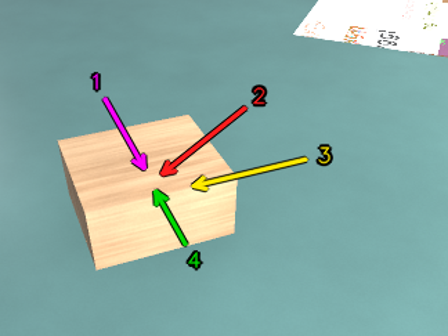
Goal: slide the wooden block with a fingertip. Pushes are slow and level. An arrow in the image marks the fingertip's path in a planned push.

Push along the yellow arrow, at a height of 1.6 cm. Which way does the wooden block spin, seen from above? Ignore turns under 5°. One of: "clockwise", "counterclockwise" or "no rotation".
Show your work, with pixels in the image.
The push goes from (305, 159) to (194, 185).
In the image, it goes mostly left.
The center of mass is at (145, 186).
The push's line passes below the center of mass.
Pushing left, below the center of mass, turns it clockwise.
Answer: clockwise
